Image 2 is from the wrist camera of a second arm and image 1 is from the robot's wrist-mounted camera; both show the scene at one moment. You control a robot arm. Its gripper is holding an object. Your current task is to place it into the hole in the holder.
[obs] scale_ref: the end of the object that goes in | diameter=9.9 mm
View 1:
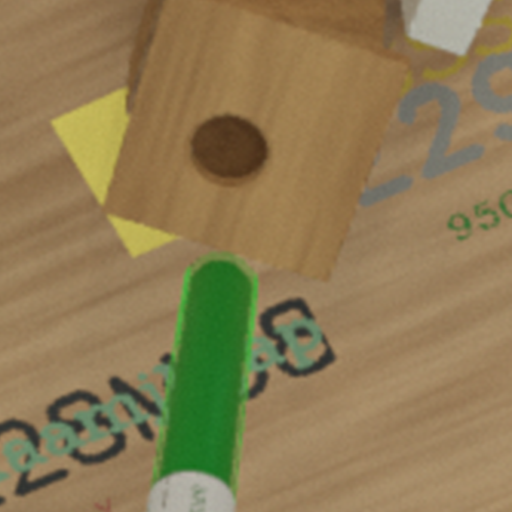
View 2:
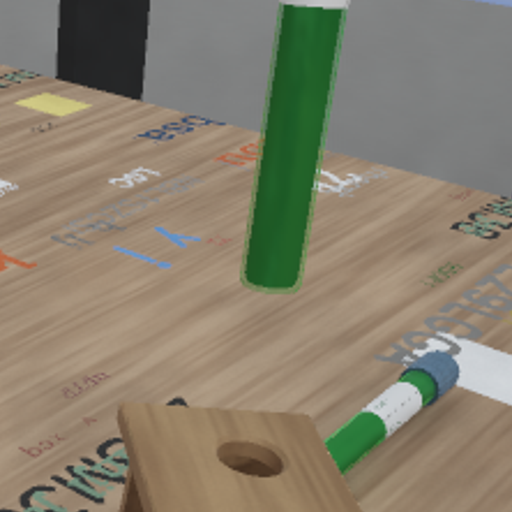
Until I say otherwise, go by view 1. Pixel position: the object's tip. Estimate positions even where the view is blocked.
(221, 279)
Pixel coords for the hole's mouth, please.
(228, 154)
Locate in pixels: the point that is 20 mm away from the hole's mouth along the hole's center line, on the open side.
(216, 214)
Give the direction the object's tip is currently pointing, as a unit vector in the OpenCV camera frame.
[0.01, -0.63, 0.78]
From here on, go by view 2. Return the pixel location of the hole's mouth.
(251, 455)
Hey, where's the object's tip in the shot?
(269, 286)
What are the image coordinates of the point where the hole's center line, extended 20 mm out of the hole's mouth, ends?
(278, 353)
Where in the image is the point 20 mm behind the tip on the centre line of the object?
(288, 163)
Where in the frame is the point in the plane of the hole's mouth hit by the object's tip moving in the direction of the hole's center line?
(229, 441)
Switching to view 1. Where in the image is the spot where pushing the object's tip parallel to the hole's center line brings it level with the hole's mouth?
(238, 183)
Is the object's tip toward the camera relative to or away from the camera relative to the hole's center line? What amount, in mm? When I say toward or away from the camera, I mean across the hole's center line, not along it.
4.3 mm away
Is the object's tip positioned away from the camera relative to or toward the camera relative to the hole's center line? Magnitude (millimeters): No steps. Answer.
4.3 mm away
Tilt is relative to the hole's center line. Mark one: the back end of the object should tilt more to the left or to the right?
left
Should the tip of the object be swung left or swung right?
It should be swung right.
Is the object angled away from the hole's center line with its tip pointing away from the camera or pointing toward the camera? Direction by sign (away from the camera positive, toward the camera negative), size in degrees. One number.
-8.3
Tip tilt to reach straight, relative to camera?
8.3° away from the camera.
